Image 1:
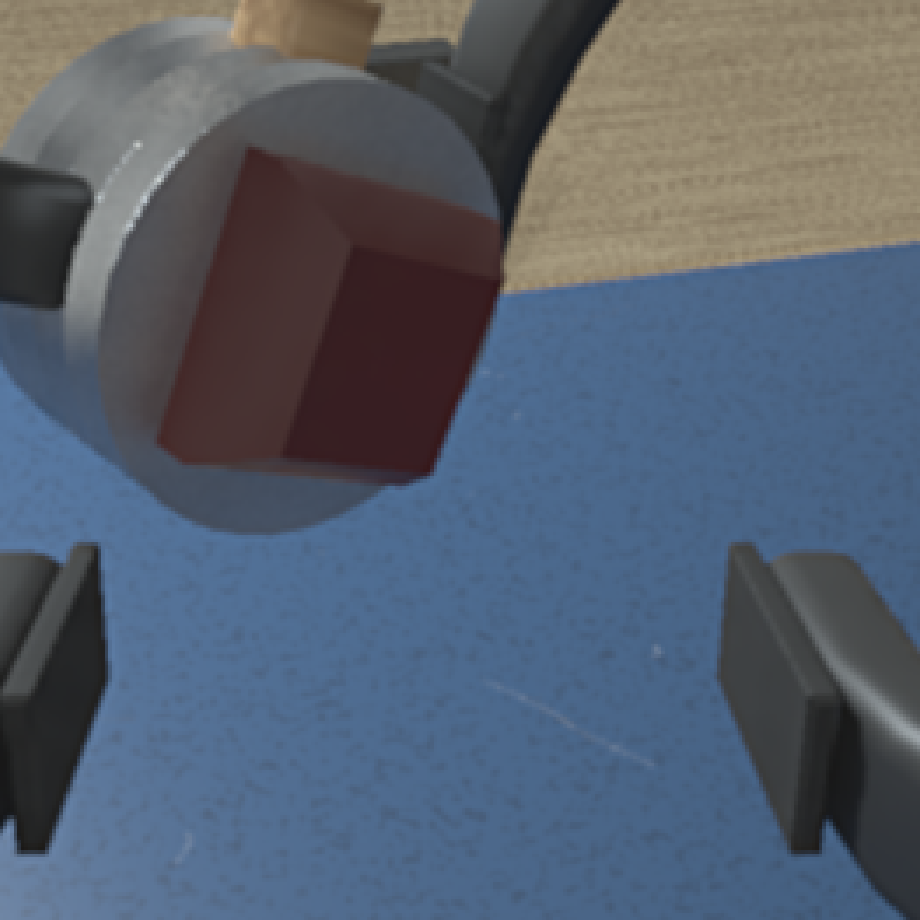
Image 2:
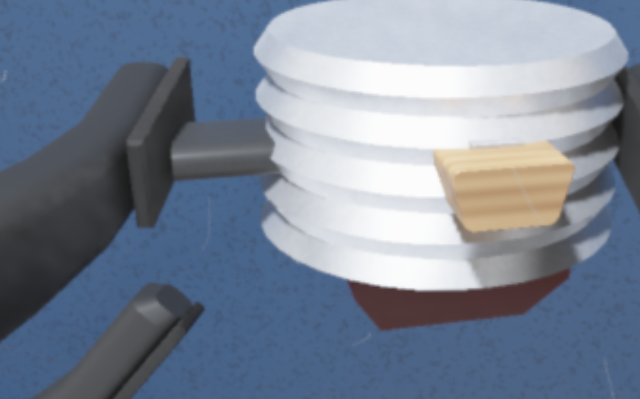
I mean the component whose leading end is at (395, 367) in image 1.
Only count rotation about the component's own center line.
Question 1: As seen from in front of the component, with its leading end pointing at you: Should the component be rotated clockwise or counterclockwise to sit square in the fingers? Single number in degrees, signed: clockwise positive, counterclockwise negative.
-13
